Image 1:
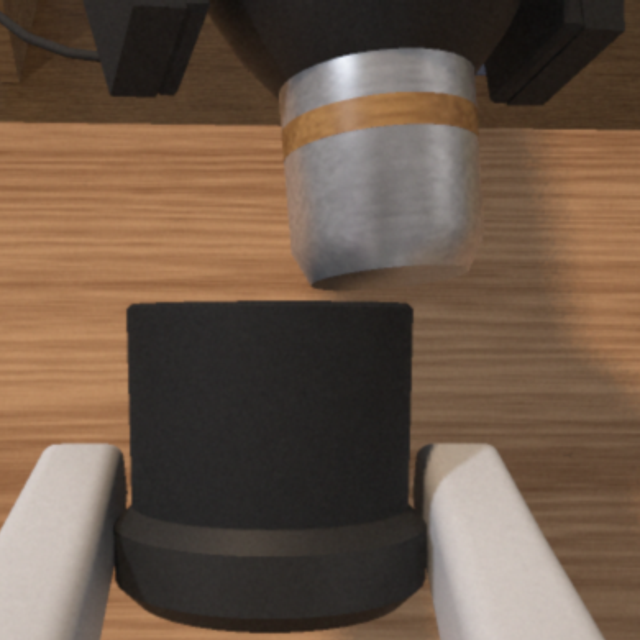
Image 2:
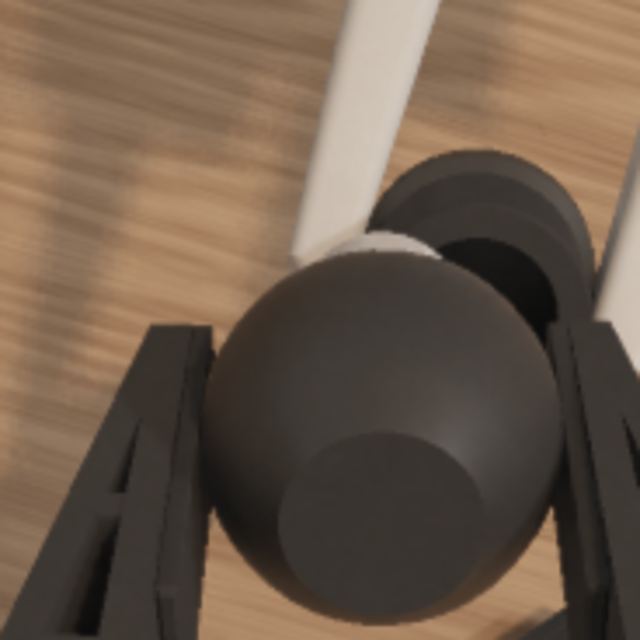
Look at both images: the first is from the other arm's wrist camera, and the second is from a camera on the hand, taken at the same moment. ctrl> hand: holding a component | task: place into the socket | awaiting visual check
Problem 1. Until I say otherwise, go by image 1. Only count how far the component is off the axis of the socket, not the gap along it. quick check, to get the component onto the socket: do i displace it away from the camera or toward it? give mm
toward the camera, 1.3 mm
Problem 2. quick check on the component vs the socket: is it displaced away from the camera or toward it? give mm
away from the camera, 1.3 mm
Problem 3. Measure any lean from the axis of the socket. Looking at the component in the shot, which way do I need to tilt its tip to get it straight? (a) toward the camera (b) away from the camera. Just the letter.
b
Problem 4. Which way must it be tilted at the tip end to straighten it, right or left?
left
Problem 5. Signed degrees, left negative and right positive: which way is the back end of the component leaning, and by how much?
-5°
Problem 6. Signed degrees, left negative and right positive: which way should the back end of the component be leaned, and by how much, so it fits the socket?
+5°
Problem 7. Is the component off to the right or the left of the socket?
It's off to the right.
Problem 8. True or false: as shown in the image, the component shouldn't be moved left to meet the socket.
False
